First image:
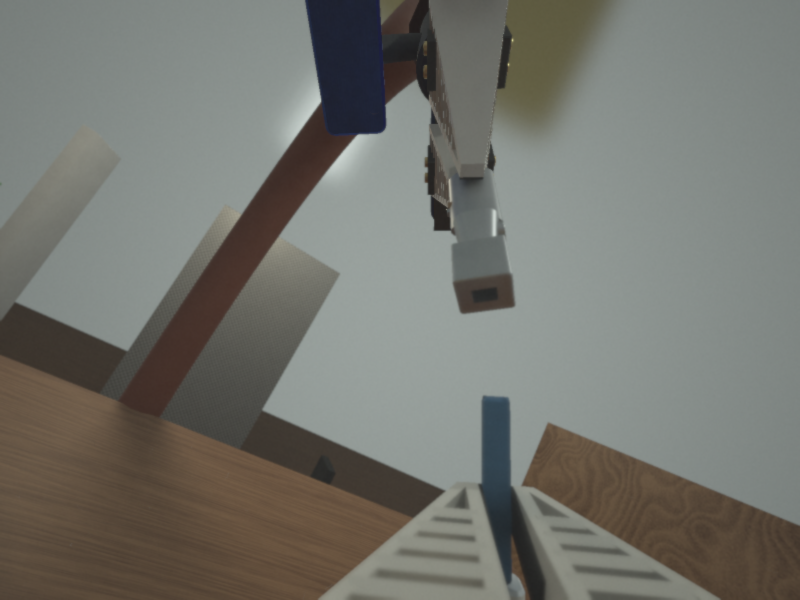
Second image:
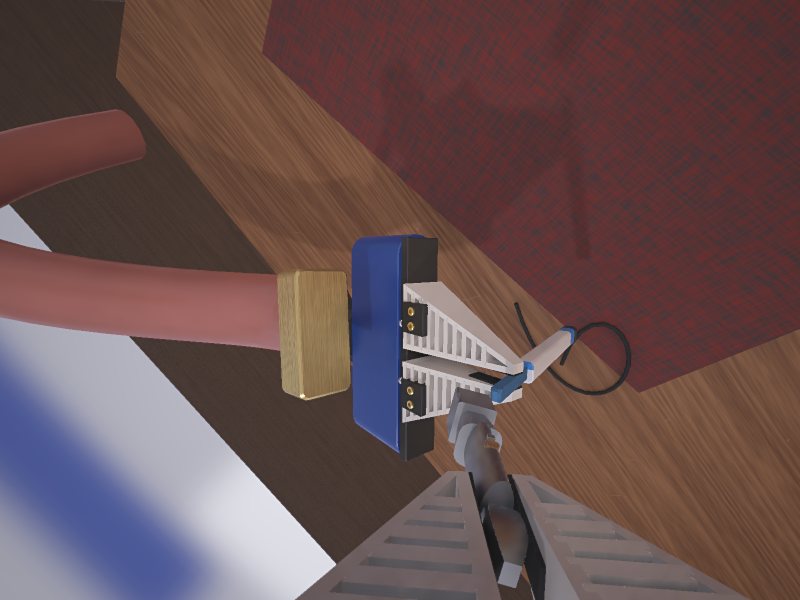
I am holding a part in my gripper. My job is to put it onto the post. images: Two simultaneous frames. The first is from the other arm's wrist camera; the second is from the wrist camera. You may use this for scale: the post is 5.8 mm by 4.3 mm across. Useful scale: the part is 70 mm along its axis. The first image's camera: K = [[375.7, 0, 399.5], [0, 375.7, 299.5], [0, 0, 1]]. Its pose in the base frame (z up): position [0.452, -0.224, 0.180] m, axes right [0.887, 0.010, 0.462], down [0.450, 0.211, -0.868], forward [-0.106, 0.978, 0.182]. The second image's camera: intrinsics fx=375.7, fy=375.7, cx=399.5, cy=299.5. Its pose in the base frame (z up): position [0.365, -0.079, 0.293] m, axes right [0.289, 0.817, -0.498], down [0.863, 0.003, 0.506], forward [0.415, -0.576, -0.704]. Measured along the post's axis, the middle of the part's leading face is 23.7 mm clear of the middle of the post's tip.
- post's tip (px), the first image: [495, 396]
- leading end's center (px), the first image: [484, 295]
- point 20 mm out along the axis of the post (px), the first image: [495, 311]
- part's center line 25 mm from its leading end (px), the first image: [477, 232]
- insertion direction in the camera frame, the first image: [-0.05, 0.98, -0.21]
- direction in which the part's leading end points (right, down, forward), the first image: [-0.06, 0.73, -0.68]
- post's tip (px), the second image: [494, 396]
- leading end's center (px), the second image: [468, 409]
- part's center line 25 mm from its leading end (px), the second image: [476, 443]
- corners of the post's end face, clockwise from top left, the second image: [490, 388], [500, 390], [499, 403], [489, 401]
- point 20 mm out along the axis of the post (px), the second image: [474, 413]
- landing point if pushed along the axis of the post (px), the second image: [493, 389]
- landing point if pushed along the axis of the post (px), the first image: [484, 395]
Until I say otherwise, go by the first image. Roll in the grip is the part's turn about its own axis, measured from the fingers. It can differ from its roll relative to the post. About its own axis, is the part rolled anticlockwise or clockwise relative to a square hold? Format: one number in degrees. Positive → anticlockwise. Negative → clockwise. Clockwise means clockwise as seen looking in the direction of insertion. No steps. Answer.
-12.8
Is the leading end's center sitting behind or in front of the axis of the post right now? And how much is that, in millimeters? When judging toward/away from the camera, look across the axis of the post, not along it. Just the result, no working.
1 mm in front
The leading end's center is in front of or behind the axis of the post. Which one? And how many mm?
1 mm in front
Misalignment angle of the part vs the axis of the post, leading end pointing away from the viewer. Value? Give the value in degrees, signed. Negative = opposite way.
-29.9
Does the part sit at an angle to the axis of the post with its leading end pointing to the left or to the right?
right
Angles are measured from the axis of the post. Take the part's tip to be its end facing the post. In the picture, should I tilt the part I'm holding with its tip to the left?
Yes
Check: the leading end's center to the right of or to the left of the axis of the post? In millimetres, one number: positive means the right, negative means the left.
-2
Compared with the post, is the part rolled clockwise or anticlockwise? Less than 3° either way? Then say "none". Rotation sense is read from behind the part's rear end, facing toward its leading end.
clockwise
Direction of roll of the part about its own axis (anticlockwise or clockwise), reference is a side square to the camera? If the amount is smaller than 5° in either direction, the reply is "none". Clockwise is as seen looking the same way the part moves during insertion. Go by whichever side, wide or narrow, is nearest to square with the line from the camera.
none
